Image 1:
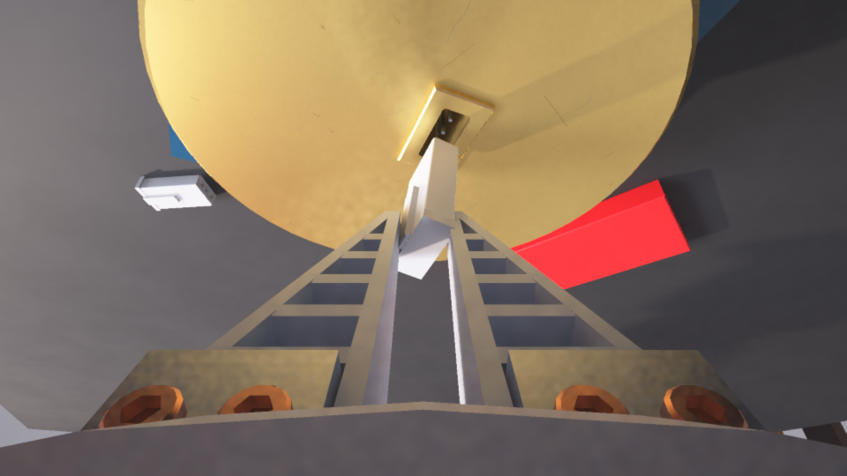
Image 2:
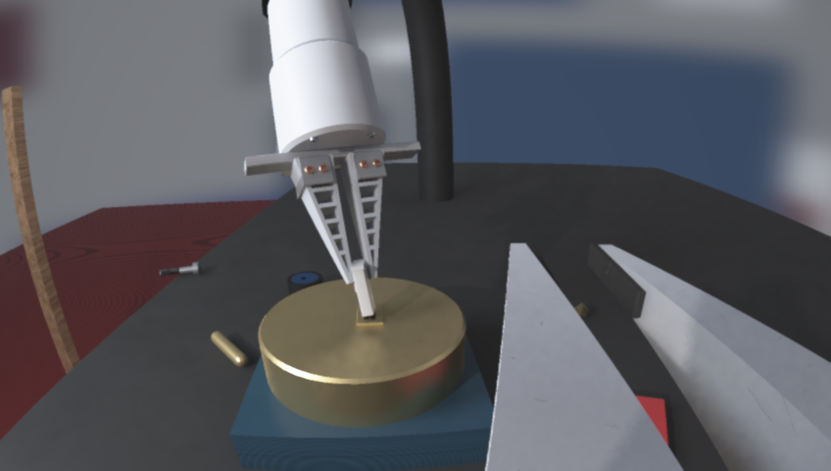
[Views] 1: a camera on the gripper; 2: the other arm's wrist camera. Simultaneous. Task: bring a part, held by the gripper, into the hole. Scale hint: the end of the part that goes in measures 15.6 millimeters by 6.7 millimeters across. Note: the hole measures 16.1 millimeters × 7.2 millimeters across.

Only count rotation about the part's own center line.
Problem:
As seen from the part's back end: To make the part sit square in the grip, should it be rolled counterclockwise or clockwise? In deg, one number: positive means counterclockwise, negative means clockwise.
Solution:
24.3
